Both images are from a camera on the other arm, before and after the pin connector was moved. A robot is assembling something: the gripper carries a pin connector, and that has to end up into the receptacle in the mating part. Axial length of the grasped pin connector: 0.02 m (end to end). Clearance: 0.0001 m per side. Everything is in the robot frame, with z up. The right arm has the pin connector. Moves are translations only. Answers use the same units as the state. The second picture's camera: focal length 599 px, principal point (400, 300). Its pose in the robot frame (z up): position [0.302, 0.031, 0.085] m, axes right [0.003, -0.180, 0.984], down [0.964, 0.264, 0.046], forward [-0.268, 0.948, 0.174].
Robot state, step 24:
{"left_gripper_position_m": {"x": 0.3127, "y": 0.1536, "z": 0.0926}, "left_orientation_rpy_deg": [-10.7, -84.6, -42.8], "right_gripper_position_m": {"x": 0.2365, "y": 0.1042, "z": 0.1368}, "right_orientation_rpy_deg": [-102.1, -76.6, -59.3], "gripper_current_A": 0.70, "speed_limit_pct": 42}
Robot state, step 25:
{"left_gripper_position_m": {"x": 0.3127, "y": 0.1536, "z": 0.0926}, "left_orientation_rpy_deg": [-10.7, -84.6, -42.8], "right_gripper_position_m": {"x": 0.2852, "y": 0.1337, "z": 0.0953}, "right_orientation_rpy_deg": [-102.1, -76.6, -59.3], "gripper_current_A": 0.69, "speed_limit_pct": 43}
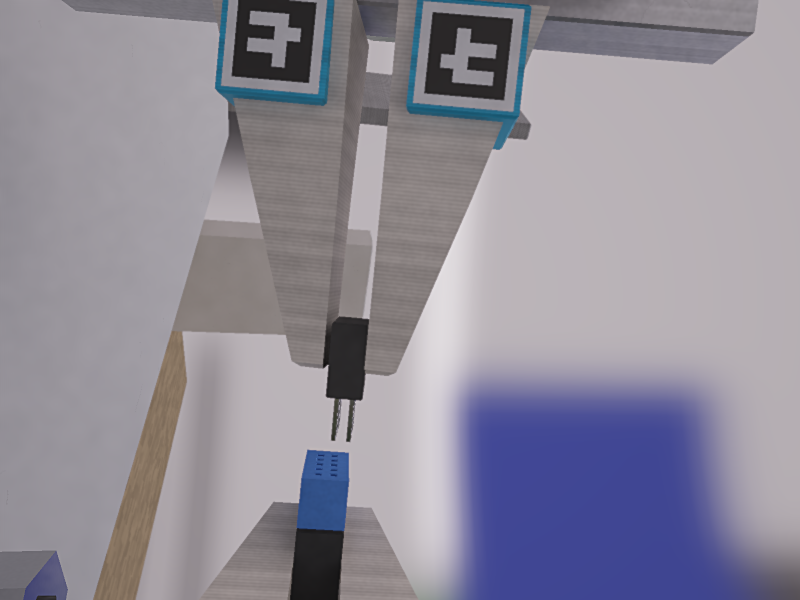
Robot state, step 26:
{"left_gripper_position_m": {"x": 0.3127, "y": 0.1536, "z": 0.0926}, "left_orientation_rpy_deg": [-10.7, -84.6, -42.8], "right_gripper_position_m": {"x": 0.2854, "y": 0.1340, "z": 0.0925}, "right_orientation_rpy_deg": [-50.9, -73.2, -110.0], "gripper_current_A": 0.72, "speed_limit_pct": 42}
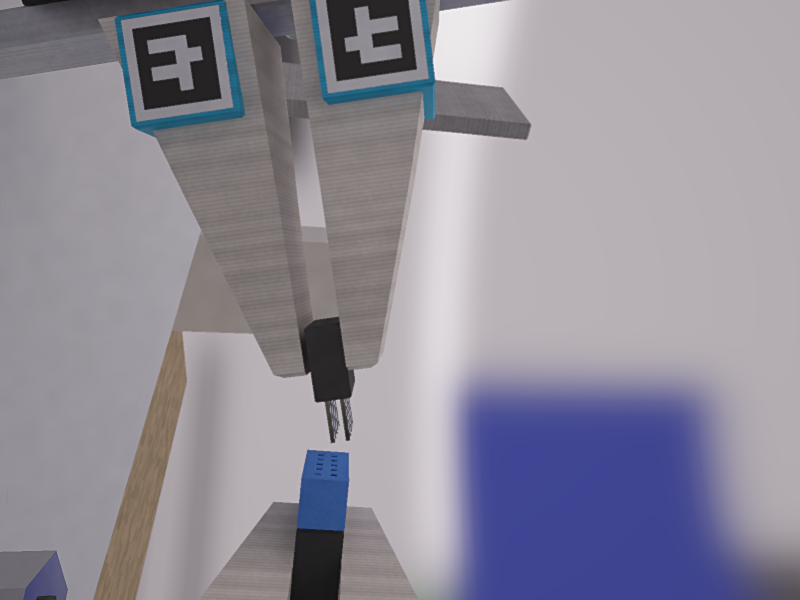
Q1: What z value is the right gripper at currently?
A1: 0.0925 m
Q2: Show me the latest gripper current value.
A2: 0.72 A
